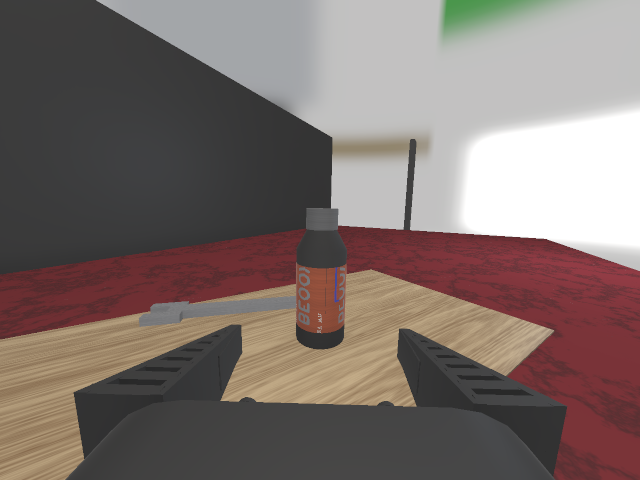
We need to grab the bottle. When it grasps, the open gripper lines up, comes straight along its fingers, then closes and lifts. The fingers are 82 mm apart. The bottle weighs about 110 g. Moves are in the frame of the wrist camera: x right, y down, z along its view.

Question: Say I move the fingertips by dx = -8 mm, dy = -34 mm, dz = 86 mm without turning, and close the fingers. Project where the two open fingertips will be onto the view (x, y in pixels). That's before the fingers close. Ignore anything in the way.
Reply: [265, 260] and [357, 262]

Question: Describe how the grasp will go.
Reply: It's held firmly, and lifts cleanly.

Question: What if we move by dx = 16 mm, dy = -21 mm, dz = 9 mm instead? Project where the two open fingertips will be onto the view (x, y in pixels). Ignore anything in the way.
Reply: [275, 294] and [421, 297]

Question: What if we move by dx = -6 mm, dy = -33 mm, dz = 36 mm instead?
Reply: [250, 268] and [370, 270]
